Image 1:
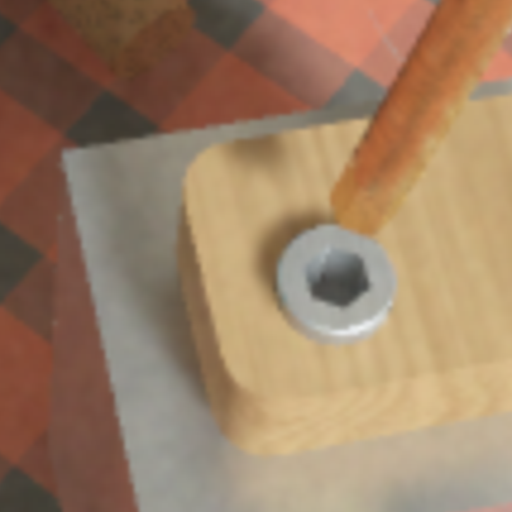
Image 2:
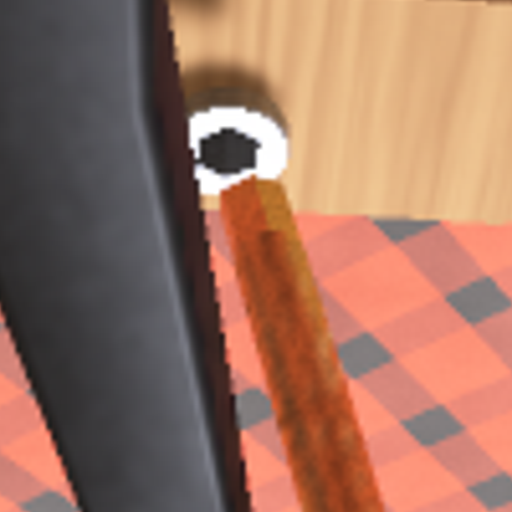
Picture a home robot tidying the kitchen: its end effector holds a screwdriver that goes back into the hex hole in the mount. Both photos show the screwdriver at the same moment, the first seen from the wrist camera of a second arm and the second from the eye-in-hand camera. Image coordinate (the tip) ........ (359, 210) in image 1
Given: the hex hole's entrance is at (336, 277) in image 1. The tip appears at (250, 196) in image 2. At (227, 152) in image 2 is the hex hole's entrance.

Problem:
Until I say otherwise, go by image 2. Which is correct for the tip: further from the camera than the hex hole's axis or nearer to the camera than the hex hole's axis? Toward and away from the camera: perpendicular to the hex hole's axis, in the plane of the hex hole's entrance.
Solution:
Nearer
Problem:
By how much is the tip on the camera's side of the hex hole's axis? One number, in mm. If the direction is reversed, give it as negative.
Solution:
2.8
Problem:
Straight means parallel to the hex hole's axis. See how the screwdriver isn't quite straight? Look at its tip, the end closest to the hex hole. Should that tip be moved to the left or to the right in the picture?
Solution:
Right
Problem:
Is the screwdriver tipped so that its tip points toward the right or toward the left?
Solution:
Its tip points toward the left.
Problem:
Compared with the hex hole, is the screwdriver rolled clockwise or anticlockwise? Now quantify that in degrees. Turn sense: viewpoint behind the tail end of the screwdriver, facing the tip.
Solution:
2.1° anticlockwise
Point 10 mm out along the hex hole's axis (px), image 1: (346, 239)
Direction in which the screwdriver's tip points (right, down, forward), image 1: [-0.24, 0.57, 0.78]
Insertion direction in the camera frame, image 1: [-0.07, 0.56, 0.83]
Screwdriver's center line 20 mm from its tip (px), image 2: (287, 320)
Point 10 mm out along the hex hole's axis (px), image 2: (229, 208)
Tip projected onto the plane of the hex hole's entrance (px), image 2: (248, 134)
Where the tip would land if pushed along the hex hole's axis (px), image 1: (348, 251)
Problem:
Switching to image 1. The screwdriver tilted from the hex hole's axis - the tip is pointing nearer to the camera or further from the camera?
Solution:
Nearer
